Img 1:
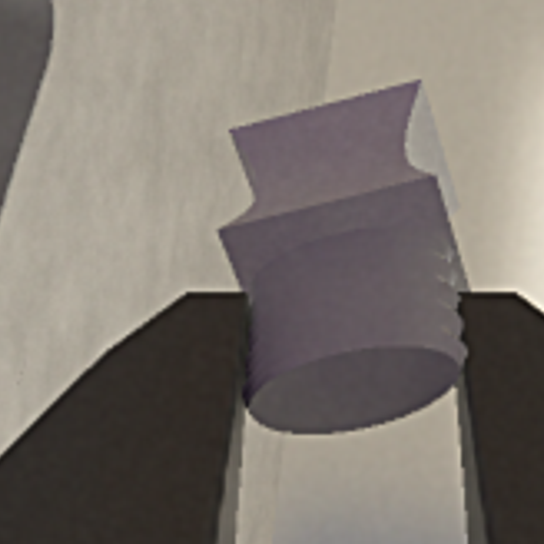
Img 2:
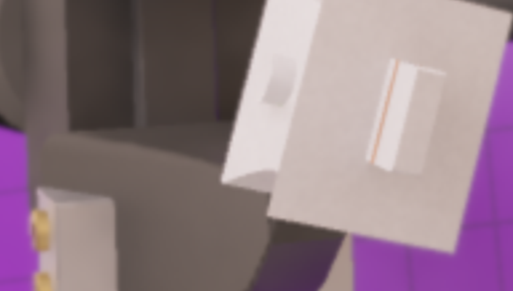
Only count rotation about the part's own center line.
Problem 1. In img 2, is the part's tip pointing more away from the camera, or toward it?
Toward
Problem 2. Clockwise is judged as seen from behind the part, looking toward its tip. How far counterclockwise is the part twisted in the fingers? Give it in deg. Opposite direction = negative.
16
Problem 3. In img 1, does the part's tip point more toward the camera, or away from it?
Away
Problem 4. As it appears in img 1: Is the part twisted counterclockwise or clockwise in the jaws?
Counterclockwise
